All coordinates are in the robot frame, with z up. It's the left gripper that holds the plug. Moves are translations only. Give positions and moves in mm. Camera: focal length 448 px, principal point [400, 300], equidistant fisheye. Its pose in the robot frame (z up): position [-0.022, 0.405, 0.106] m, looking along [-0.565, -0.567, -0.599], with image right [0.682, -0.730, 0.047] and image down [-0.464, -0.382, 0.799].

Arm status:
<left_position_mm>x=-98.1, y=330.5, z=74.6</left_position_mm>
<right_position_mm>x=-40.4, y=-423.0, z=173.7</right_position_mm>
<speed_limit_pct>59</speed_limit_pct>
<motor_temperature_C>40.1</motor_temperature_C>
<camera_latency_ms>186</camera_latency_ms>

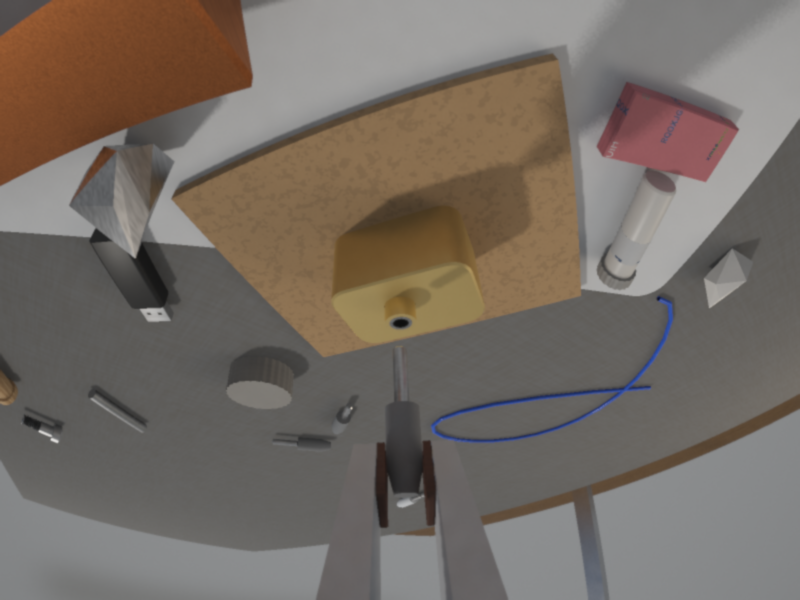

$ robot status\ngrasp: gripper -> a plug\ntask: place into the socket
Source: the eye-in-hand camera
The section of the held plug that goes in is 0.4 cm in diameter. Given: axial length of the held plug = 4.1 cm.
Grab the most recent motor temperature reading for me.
40.1 C
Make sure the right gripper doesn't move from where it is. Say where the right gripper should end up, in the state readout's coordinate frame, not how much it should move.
x=-40.4, y=-423.0, z=173.7
